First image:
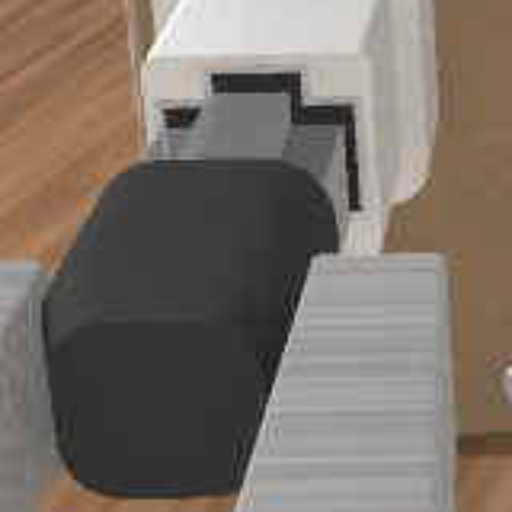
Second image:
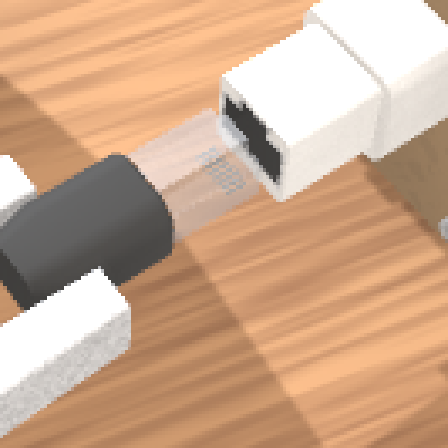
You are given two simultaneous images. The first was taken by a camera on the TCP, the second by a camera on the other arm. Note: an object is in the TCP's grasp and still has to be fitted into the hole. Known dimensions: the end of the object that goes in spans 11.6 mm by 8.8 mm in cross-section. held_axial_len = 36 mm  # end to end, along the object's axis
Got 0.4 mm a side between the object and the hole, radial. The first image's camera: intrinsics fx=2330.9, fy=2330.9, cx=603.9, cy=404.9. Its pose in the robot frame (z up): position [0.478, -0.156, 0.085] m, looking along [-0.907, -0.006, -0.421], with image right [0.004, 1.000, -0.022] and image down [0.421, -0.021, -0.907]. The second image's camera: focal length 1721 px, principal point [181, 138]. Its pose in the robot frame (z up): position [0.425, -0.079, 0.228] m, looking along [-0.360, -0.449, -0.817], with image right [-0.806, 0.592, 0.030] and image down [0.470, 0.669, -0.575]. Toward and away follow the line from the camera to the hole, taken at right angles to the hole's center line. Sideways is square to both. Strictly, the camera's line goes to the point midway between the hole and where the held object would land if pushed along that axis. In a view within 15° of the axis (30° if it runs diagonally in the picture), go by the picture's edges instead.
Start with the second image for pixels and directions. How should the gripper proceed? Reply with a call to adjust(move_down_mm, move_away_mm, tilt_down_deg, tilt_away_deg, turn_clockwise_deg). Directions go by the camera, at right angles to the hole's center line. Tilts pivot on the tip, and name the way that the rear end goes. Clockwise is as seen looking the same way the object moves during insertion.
adjust(0.0, 0.0, 0, 0, 0)
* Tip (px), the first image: [257, 173]
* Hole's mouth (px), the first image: [263, 159]
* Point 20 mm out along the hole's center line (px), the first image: [218, 272]
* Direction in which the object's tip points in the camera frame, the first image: [0.00, -0.42, 0.91]
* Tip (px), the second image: [235, 149]
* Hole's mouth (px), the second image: [251, 139]
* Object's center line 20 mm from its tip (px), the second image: [114, 220]
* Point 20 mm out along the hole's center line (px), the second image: [132, 211]
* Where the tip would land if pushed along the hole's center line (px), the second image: [251, 139]
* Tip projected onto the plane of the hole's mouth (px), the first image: [262, 159]
